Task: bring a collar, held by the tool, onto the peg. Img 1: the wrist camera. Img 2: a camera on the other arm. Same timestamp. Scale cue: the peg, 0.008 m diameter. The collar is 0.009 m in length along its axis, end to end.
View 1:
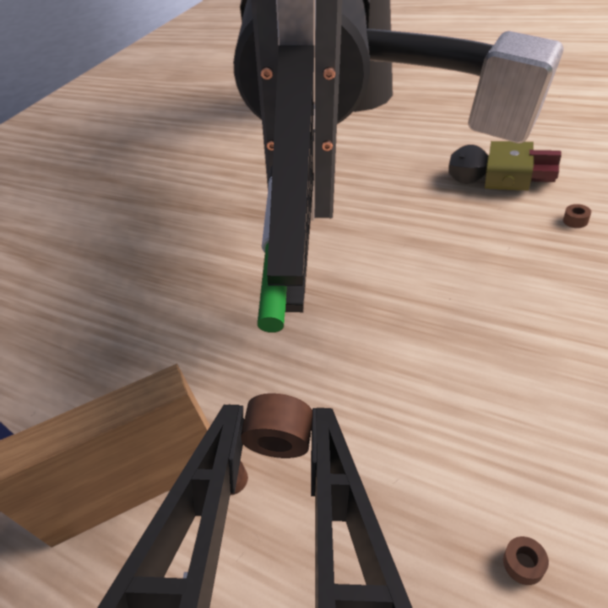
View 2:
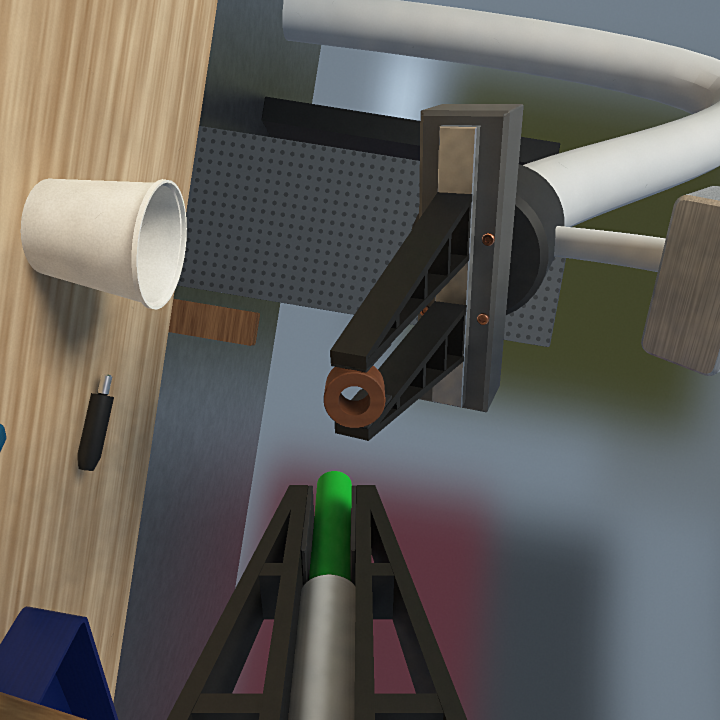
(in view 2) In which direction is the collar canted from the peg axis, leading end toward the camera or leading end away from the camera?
toward

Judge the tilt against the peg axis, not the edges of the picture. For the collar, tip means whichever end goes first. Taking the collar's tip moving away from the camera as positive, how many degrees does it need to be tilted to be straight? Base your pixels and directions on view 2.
6°

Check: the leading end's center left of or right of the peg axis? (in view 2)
right

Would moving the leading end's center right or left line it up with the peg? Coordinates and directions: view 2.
left

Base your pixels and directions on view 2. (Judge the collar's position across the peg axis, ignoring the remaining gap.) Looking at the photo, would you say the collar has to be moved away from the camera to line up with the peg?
Yes

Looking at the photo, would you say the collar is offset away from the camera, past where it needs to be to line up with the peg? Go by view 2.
No
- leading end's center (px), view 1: [280, 409]
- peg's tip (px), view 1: [270, 325]
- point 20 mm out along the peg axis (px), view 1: [265, 385]
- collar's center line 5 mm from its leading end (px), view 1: [277, 427]
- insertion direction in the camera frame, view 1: [0.03, -0.79, 0.61]
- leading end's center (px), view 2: [354, 401]
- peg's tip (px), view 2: [334, 484]
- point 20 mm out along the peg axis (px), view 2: [336, 435]
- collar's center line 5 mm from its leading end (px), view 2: [354, 393]
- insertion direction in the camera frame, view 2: [0.01, 0.46, -0.89]
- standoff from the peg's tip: 29.2 mm
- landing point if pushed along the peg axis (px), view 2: [354, 467]
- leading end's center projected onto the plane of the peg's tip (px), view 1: [286, 316]
